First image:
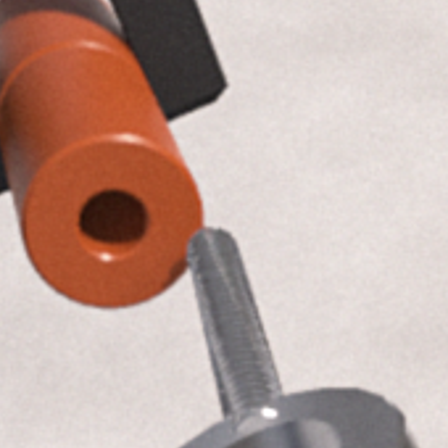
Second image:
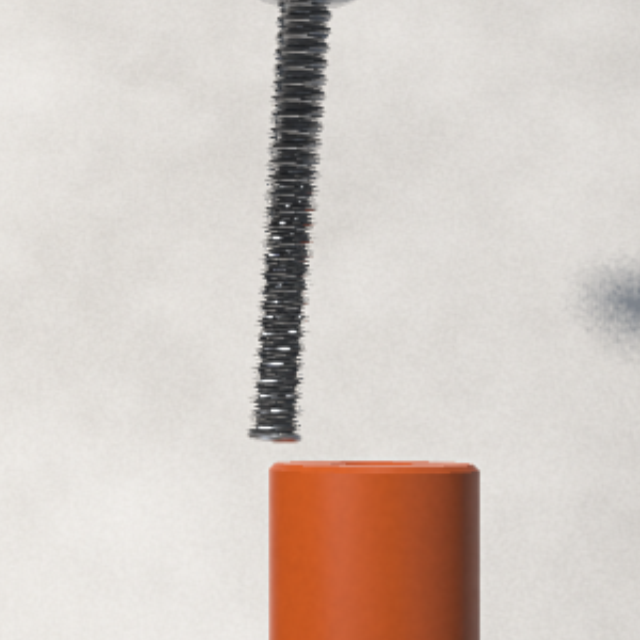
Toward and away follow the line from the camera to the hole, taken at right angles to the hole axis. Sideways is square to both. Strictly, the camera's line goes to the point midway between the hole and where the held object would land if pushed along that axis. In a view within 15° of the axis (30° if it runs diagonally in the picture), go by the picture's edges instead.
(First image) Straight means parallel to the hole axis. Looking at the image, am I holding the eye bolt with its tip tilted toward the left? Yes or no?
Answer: No

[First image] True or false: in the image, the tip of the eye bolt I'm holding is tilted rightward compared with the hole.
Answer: True

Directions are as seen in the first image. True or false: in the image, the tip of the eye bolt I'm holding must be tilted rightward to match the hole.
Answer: False

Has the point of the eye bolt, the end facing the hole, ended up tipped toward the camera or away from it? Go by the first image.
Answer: Away from it

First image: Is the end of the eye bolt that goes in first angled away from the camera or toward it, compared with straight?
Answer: away

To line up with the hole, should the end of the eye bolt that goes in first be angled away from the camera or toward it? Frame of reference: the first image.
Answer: toward

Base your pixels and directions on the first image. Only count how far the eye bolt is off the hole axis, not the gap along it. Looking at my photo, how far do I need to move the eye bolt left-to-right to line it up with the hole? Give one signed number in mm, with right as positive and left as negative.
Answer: -6.2 mm

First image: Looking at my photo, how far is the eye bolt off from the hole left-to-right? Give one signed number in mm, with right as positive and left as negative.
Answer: +6.2 mm

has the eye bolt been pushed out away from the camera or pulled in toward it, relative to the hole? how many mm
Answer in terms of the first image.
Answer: pushed out away from the camera, 4.2 mm

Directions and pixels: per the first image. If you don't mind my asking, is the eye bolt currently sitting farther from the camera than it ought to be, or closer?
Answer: farther

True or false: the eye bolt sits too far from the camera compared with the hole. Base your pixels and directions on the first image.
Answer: True
